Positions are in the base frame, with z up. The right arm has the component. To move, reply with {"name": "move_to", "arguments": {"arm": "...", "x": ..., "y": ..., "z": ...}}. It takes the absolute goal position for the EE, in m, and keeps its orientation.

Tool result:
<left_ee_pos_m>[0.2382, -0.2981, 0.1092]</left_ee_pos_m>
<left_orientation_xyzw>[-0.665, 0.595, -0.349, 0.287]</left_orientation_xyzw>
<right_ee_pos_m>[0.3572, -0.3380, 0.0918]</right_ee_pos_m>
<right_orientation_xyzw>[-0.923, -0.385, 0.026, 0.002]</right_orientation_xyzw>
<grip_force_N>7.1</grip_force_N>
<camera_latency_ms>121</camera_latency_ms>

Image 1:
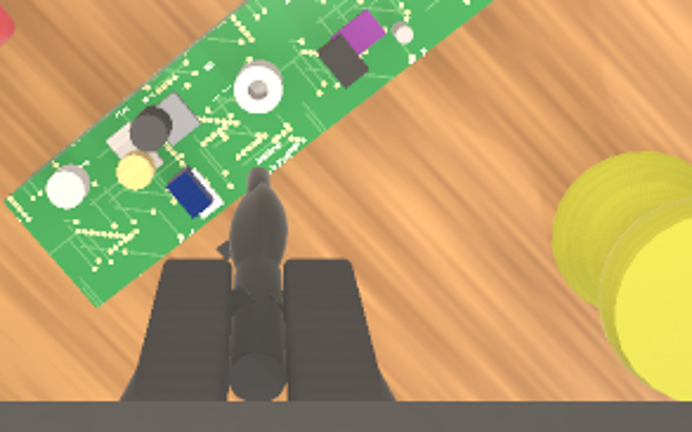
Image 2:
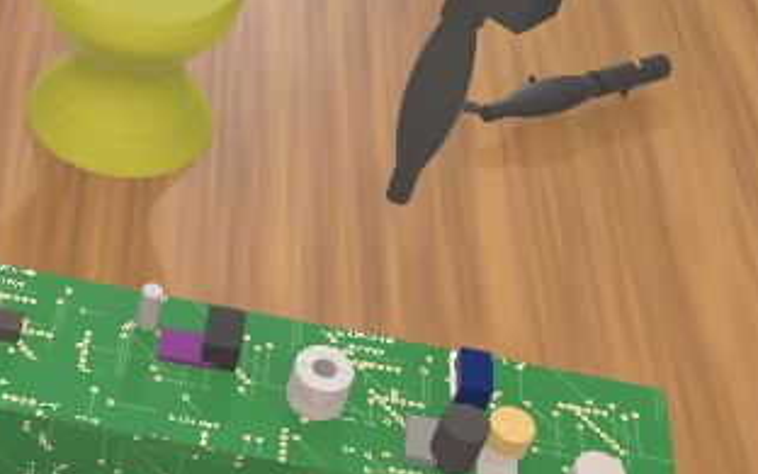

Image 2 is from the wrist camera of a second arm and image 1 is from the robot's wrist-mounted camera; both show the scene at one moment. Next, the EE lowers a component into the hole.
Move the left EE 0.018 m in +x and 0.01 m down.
{"name": "move_to", "arguments": {"arm": "left", "x": 0.2562, "y": -0.2981, "z": 0.0992}}

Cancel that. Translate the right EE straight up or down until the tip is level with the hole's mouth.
{"name": "move_to", "arguments": {"arm": "right", "x": 0.3572, "y": -0.3380, "z": 0.0608}}

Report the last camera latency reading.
121 ms
